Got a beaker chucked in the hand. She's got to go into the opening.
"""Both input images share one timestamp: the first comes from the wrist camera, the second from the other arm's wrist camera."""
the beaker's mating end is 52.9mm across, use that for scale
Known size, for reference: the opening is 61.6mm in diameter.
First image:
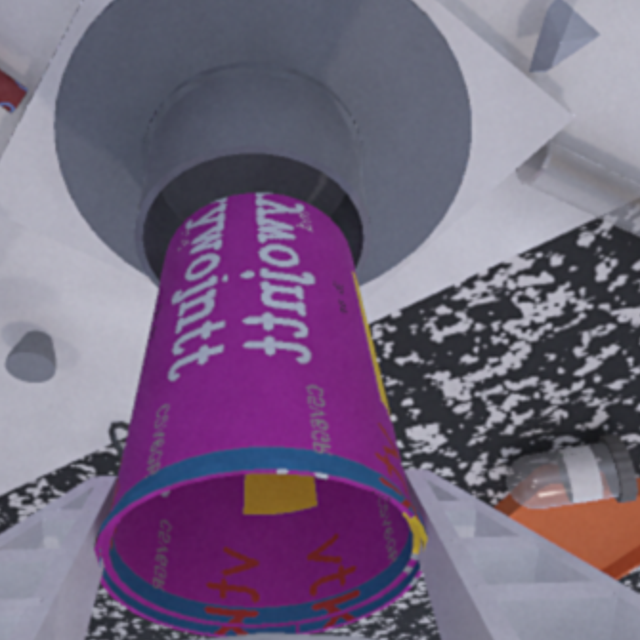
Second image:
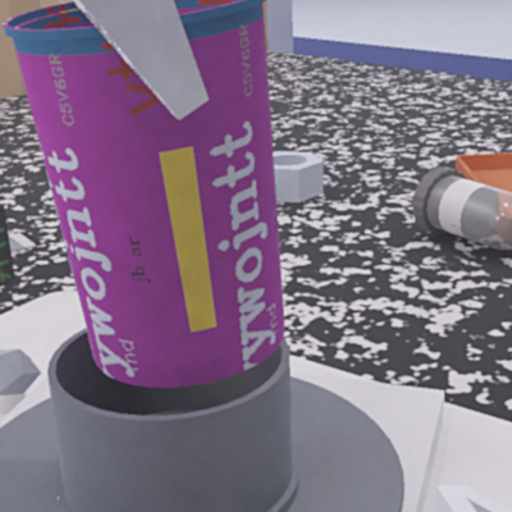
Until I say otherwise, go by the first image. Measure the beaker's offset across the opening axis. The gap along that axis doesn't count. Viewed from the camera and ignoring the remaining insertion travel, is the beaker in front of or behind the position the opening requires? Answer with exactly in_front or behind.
behind
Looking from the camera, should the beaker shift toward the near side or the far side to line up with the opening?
Near side
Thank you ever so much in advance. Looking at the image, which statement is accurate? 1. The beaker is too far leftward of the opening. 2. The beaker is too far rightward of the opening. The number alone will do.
2
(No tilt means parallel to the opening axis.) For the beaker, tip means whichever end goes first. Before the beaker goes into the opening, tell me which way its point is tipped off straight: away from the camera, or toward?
Away
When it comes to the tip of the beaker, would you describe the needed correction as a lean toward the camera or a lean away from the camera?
Toward
